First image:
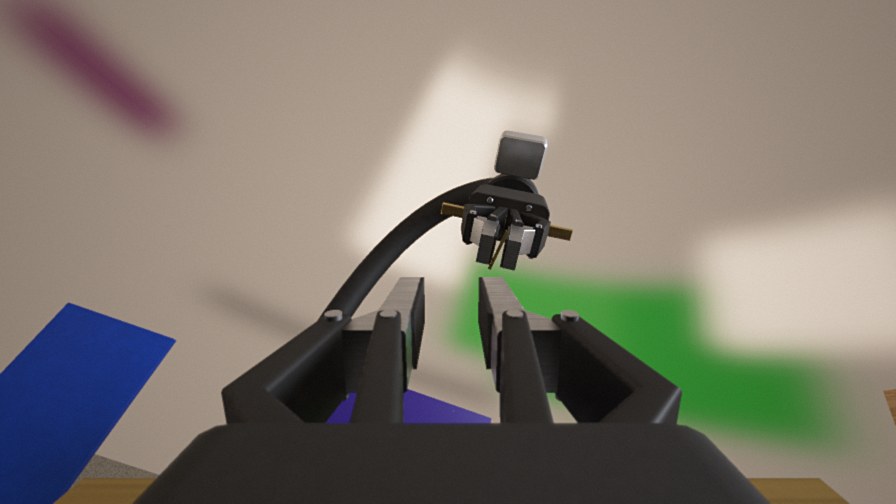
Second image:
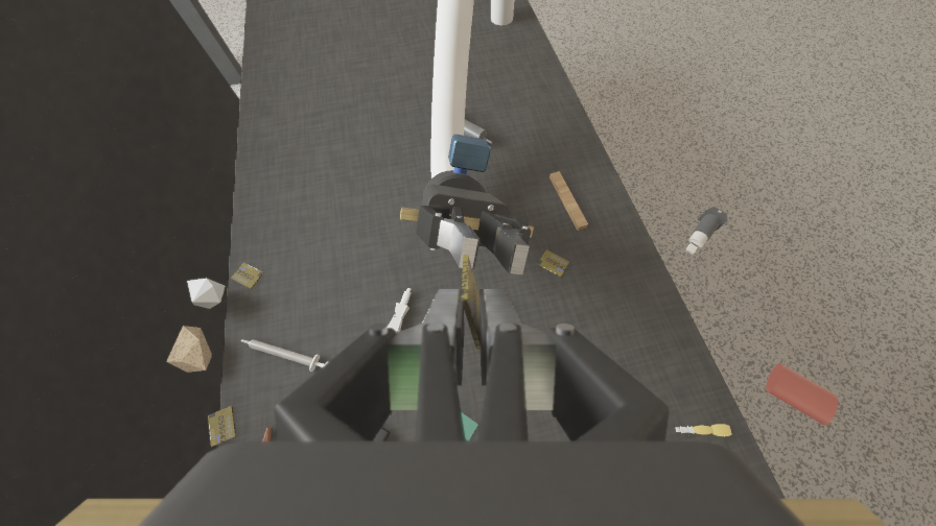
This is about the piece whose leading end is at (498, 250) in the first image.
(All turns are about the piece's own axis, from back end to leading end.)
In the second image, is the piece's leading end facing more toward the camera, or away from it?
Away

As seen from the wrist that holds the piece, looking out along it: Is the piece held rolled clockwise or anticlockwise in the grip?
Anticlockwise
